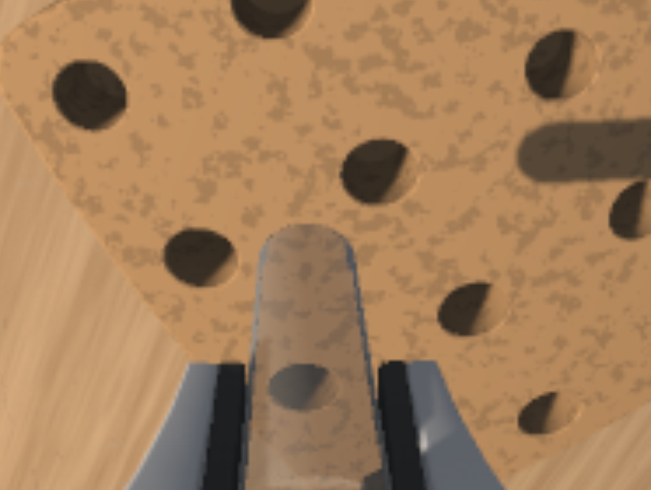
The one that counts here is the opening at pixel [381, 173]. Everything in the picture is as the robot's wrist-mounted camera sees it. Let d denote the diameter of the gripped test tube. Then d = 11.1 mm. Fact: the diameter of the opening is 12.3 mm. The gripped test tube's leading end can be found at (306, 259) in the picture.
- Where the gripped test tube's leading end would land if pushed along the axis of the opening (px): (306, 144)

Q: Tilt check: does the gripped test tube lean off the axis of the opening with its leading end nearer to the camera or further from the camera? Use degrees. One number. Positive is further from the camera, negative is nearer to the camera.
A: 0.6

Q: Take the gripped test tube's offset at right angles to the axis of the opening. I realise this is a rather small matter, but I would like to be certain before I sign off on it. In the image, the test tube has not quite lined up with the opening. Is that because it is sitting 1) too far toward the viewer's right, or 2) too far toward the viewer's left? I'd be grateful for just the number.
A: 2

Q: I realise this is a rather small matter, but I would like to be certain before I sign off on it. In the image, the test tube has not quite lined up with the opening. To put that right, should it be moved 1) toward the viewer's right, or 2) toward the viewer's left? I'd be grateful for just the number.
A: 1
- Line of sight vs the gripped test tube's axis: 30.0°
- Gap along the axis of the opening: 36.8 mm
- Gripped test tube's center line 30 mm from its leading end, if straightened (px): (308, 426)
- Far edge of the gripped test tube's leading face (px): (311, 293)

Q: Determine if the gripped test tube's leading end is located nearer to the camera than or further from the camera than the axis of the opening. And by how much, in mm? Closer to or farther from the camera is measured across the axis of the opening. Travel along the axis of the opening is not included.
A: Nearer, 6.8 mm
